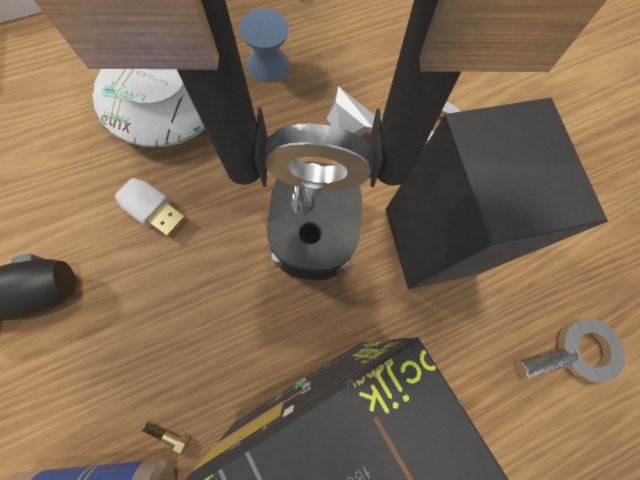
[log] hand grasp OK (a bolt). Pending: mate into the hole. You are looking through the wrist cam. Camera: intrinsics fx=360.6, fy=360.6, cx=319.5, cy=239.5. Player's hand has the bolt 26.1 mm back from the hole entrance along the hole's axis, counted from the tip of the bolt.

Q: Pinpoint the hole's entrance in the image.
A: (310, 233)

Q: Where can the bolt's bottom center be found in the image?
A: (302, 204)

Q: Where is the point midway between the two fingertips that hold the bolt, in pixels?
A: (318, 164)

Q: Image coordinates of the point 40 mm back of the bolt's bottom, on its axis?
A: (321, 153)

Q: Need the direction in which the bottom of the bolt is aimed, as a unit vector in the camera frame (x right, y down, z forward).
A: [-0.16, 0.22, 0.96]

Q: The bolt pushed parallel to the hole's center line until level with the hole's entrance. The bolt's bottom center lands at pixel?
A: (301, 228)

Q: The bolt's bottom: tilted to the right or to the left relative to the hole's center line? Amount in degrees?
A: left, 6.3 degrees

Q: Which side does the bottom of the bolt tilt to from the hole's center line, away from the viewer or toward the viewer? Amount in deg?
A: away, 3.6 degrees

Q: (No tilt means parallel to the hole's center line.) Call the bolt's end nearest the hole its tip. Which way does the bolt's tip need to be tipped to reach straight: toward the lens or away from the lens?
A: Toward the lens, by 3.6°.

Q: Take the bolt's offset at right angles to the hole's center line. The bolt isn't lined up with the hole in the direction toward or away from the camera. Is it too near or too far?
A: Too far
